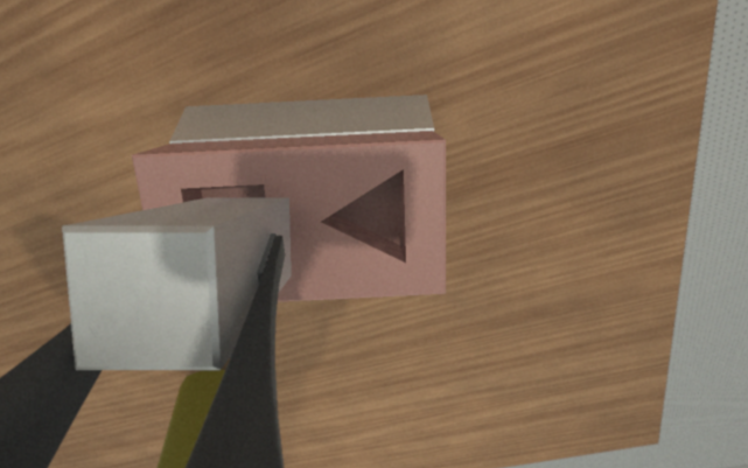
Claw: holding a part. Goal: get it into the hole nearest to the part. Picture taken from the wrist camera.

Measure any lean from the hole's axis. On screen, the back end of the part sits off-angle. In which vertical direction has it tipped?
Up
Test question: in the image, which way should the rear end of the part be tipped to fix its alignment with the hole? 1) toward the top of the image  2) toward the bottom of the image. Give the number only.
2
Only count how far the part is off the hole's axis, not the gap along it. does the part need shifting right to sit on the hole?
no
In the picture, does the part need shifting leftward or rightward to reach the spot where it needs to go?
It needs shifting leftward.
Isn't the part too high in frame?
No
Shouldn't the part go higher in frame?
Yes
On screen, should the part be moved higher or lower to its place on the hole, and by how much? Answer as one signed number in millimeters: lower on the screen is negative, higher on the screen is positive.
+1 mm
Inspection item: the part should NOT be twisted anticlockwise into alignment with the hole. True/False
False
